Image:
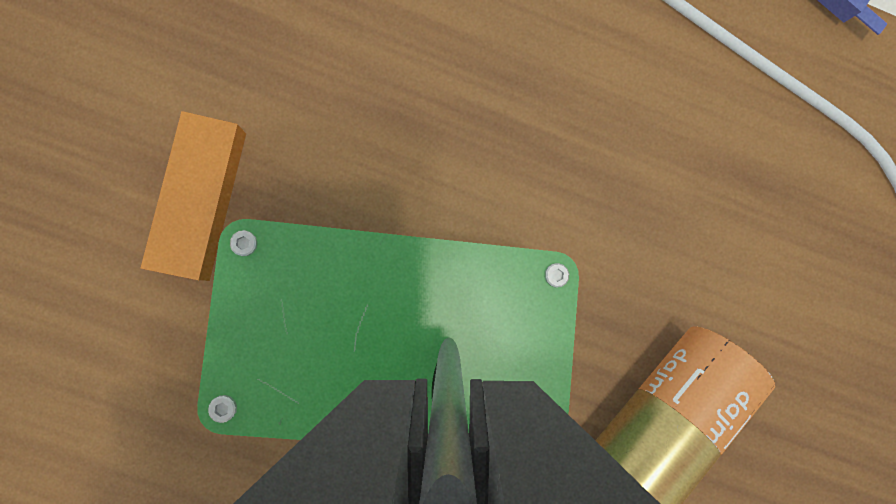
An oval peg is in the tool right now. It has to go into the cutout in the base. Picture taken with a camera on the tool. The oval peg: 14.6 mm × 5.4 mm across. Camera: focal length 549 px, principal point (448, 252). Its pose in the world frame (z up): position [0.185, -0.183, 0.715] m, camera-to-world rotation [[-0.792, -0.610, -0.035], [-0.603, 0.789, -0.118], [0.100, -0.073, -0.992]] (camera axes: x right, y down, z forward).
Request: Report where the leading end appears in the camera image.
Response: (448, 370)
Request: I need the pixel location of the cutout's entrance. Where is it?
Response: (444, 385)
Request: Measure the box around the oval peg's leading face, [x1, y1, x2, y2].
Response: [436, 338, 460, 402]
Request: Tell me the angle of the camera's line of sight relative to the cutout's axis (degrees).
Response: 10.9°
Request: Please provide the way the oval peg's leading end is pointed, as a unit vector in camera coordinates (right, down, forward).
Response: [0.00, 0.02, 1.00]
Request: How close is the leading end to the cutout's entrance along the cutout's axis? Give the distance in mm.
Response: Can't tell exactly from nearly end-on: about 0 to 12 mm. A look from the side would help.
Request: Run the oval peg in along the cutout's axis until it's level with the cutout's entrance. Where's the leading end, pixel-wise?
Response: (448, 369)
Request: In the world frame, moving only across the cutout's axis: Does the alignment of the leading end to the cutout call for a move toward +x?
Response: No
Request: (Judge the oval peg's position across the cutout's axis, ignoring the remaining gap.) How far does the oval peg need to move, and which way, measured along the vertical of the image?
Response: 3 mm toward the bottom
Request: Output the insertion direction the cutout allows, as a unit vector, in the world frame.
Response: [0.00, 0.00, -1.00]
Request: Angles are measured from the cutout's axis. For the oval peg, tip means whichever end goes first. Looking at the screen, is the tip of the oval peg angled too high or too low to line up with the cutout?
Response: Too high
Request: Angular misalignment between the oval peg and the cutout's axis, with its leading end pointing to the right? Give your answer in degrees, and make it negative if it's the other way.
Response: 5.9
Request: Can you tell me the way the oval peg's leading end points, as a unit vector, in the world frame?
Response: [-0.05, -0.10, -0.99]
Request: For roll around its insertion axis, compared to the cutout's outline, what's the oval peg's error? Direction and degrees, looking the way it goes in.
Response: Counterclockwise 5.3°
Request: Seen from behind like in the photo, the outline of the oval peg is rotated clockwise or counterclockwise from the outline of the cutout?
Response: counterclockwise
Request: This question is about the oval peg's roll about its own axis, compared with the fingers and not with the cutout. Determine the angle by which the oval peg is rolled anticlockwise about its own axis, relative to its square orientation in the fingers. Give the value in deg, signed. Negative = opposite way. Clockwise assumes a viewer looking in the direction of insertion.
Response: 0.0
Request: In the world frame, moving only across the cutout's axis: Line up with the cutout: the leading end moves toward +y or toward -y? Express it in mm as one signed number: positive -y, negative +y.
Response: -3
